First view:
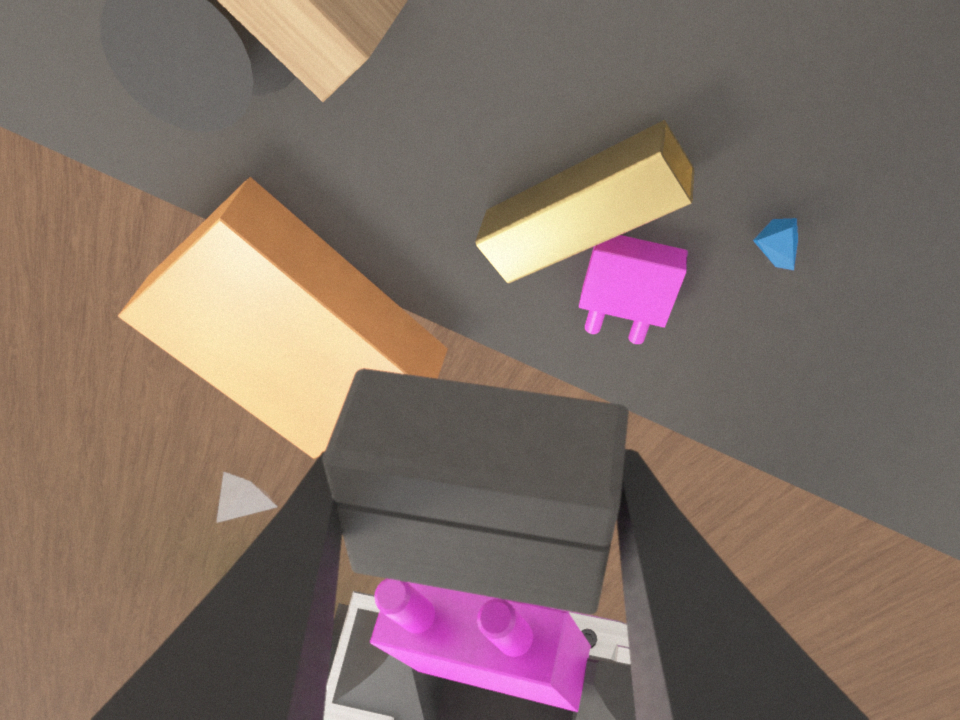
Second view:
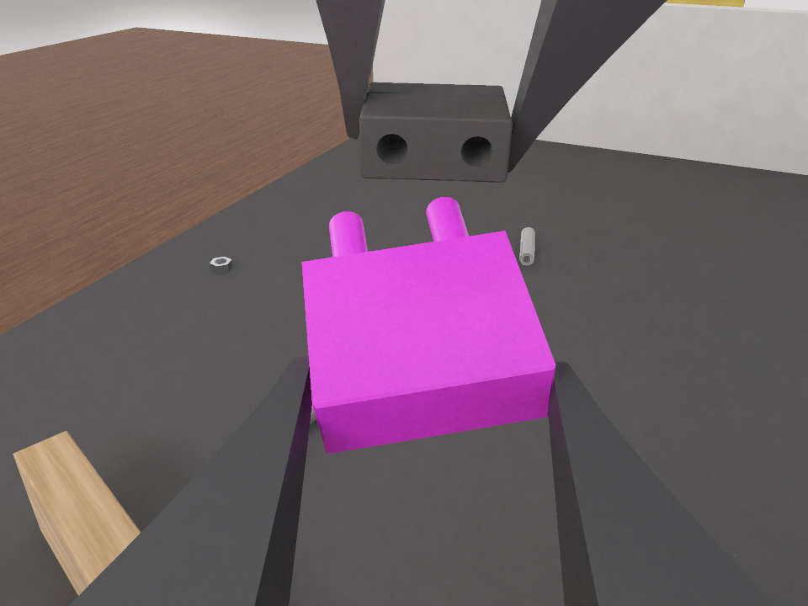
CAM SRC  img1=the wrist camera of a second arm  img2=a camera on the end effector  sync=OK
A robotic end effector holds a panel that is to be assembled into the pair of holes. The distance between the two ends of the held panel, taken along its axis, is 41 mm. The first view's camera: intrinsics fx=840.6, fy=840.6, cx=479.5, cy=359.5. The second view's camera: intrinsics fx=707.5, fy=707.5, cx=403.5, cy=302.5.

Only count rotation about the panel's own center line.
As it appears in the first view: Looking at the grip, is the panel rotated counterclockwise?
no
